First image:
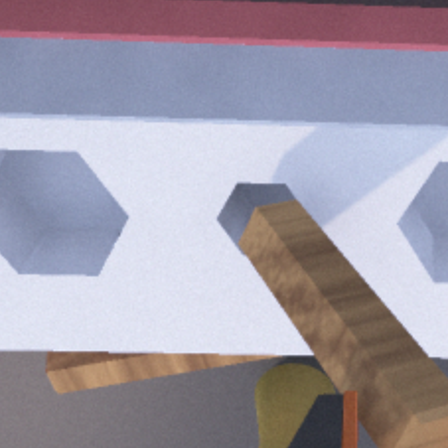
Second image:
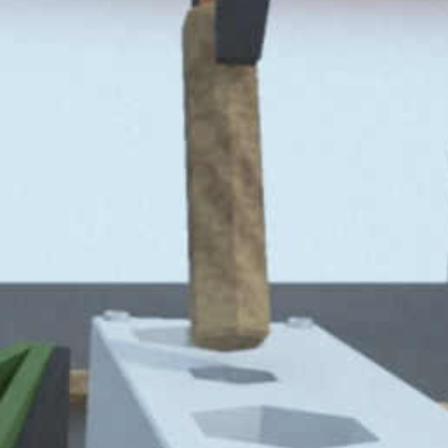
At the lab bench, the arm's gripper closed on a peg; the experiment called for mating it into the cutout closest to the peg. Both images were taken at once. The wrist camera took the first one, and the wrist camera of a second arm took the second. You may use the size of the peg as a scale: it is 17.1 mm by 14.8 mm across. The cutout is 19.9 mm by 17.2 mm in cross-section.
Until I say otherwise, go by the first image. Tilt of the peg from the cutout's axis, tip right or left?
Left

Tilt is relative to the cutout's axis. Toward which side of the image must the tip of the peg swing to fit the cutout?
Right

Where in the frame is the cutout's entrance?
(263, 220)

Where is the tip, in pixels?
(276, 232)

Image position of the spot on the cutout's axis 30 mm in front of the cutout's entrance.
(243, 297)

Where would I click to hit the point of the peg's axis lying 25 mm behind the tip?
(321, 291)

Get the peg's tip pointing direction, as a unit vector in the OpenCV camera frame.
[-0.46, -0.49, 0.74]

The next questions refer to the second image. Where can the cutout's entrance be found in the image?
(232, 374)

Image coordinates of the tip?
(230, 343)

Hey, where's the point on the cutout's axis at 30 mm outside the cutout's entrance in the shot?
(242, 225)

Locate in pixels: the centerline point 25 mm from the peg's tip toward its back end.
(225, 227)

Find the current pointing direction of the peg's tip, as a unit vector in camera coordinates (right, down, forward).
[0.01, 0.95, -0.32]

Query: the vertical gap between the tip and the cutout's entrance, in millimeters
5.8

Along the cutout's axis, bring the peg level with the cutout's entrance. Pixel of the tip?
(228, 371)

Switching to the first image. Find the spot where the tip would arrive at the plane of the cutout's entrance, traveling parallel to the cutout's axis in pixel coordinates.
(279, 219)
